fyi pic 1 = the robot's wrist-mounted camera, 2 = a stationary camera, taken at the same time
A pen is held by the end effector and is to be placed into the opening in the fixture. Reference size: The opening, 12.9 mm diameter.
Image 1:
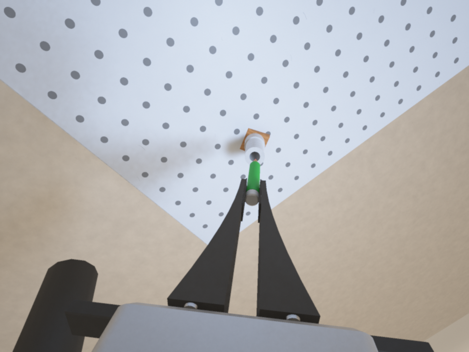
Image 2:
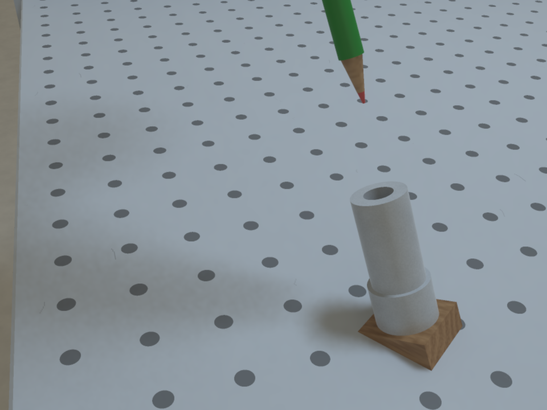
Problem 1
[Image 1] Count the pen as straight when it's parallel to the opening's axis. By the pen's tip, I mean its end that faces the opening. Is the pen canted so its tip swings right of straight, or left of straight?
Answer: Right
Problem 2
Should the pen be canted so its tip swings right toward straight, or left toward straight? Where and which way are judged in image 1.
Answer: Left
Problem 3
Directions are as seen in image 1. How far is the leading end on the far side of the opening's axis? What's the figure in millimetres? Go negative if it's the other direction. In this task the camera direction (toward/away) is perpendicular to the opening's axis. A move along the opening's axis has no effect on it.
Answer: -9
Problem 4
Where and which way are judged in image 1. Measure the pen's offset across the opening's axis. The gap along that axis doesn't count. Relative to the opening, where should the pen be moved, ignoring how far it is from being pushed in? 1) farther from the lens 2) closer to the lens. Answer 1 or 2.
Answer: 1
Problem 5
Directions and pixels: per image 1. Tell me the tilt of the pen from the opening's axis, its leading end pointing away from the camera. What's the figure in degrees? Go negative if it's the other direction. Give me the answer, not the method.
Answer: 0
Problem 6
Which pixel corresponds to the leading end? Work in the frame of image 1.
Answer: (255,159)
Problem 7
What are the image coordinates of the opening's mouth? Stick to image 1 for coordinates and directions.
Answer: (254,156)
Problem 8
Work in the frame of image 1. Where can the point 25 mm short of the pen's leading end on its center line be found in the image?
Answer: (254,168)
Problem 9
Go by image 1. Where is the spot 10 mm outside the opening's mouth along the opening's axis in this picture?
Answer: (254,159)
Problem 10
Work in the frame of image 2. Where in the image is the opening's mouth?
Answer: (378,193)
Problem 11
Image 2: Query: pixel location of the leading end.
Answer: (363,103)
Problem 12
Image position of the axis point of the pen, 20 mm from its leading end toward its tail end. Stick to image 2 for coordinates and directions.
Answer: (351,55)
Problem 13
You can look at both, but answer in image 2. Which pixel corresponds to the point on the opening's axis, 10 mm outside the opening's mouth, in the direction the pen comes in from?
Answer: (373,171)
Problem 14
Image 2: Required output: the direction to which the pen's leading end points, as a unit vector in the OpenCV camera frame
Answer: [0.31, 0.89, 0.34]
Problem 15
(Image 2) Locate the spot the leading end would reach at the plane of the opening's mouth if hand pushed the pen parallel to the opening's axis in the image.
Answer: (382,184)
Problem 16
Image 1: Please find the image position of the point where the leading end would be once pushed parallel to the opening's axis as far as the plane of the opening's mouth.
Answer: (255,149)
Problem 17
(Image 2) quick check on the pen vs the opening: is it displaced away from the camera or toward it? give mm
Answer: away from the camera, 9 mm
